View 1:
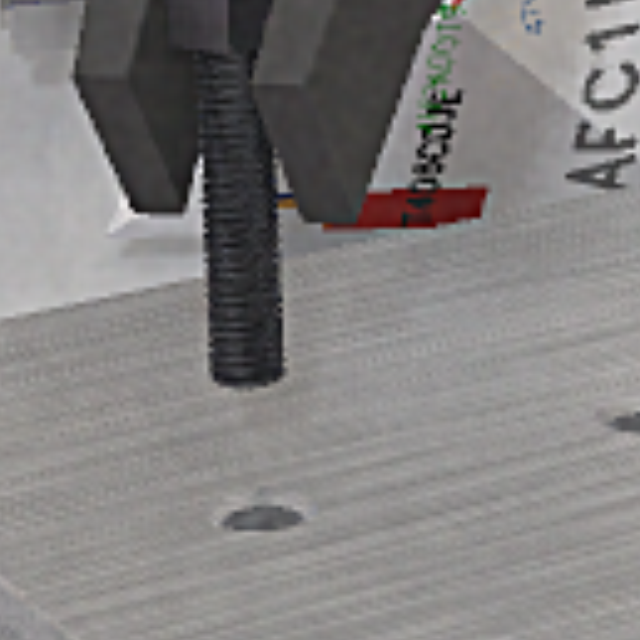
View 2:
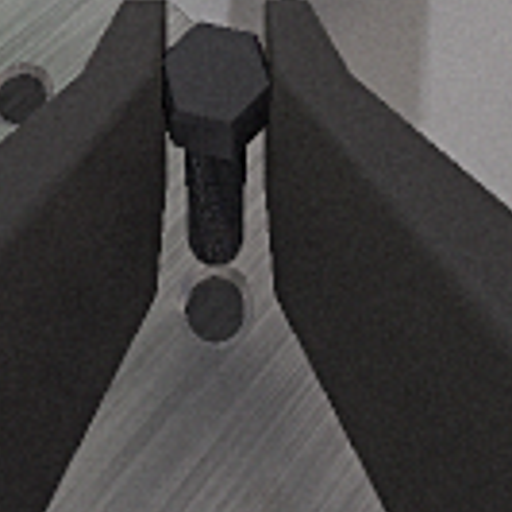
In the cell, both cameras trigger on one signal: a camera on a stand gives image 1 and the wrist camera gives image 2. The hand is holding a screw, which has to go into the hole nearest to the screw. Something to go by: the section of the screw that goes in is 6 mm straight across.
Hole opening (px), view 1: (262, 510)
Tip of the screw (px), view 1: (247, 376)
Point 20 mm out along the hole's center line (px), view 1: (252, 267)
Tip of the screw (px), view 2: (215, 237)
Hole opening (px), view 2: (215, 305)
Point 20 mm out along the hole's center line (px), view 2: (215, 223)
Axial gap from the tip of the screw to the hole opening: 12 mm
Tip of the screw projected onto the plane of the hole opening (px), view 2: (215, 284)
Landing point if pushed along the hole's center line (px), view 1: (253, 520)
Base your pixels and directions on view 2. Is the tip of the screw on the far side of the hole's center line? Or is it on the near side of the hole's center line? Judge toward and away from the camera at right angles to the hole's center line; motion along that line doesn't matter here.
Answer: Far side
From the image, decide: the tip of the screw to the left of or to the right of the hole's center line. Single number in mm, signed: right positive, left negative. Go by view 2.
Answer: 0
